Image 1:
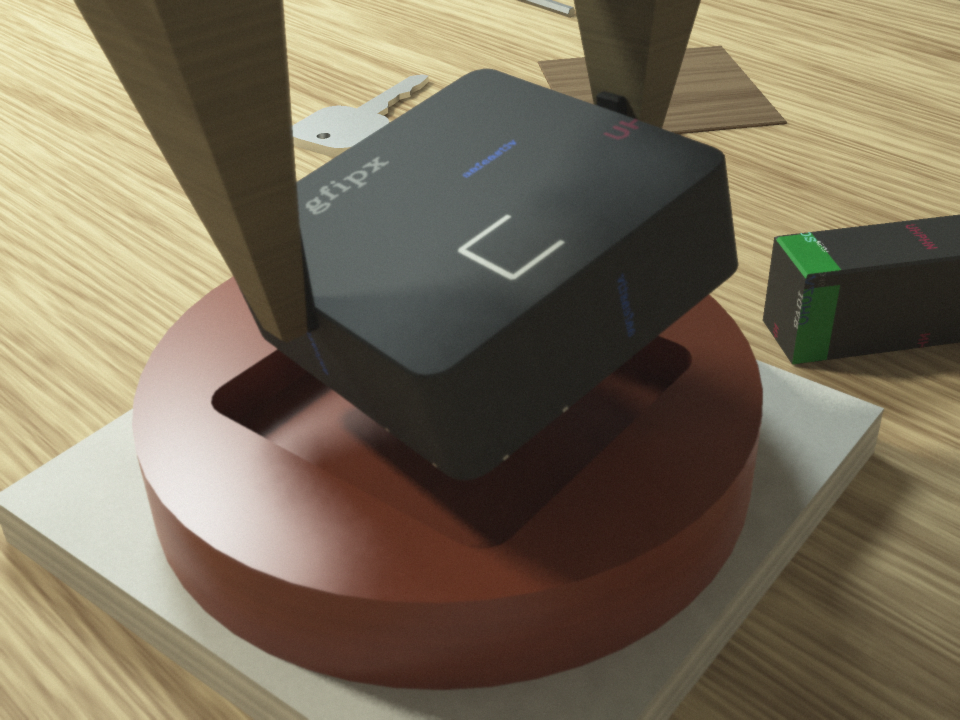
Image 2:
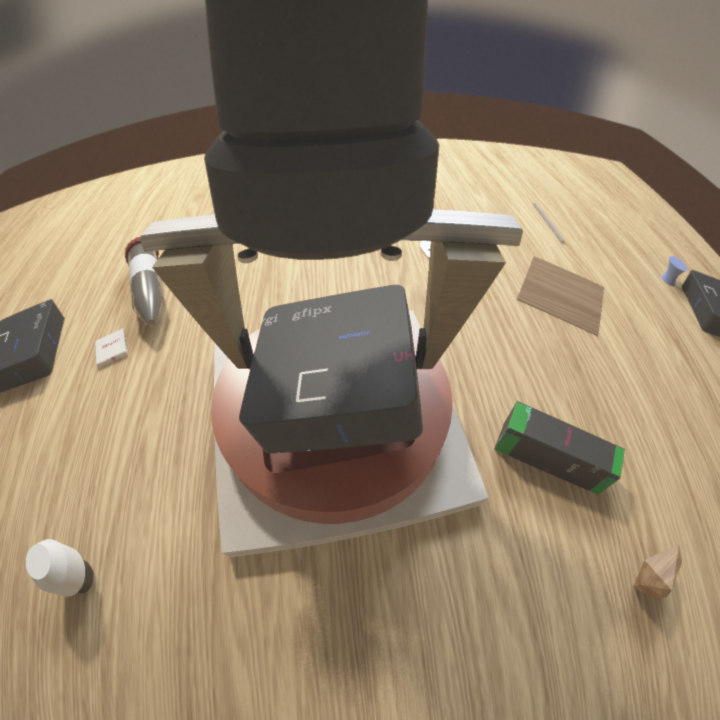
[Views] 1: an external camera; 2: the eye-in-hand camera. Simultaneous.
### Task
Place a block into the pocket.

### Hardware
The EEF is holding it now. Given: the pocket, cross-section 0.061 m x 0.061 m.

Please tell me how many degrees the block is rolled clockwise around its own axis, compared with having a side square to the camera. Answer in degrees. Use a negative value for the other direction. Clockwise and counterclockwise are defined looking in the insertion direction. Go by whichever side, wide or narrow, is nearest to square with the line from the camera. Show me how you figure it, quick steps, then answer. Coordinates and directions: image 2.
Across its lower end, its midline runs from (272, 391) to (417, 371)
Square to the camera, that would run from (272, 410) to (410, 353)
So it's rolled about 20° clockwise
Answer: 20
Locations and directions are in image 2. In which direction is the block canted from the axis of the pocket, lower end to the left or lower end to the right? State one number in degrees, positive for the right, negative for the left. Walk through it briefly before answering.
Lower end at (341, 382)
20 mm back along its center line: (327, 347)
If it were straight, that would be at (339, 349)
The difference has a component of 12.0 px to the left
At about 2.84 px/mm, that's 12.0 / 2.84 = 4.2 mm
Its rear end leans asin(4.2 / 20) = 12° that way, so its lower end points to the right
Answer: 12
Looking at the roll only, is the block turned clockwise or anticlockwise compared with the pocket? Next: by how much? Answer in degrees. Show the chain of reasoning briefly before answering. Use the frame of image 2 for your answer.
Across its lower end, its midline runs from (272, 391) to (417, 371)
Matched to the pocket, that would run from (271, 403) to (413, 359)
So it's rolled about 13° clockwise
Answer: Clockwise, 13 degrees
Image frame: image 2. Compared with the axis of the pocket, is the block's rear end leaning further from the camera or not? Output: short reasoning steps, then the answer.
Lower end at (341, 382)
20 mm back along its center line: (327, 347)
If it were straight, that would be at (339, 349)
The difference has a component of 4.0 px further from the camera
At about 2.18 px/mm, that's 4.0 / 2.18 = 1.8 mm
Its rear end leans asin(1.8 / 20) = 5° that way, so its lower end points nearer to the camera
Answer: Yes
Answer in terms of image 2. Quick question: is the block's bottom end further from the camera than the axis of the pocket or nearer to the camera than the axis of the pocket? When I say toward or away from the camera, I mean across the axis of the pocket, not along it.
Nearer
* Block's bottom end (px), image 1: (490, 298)
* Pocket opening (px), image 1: (455, 377)
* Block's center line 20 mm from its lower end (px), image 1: (460, 199)
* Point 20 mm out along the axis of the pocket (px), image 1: (450, 276)
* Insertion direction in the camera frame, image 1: [0.02, 0.81, 0.59]
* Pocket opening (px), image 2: (329, 396)
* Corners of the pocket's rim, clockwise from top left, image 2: (254, 354), (380, 332), (418, 445), (265, 475)
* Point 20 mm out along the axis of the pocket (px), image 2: (325, 368)
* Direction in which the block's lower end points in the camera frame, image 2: [0.22, 0.65, 0.73]
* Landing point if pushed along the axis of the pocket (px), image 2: (342, 401)
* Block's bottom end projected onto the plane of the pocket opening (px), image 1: (491, 369)
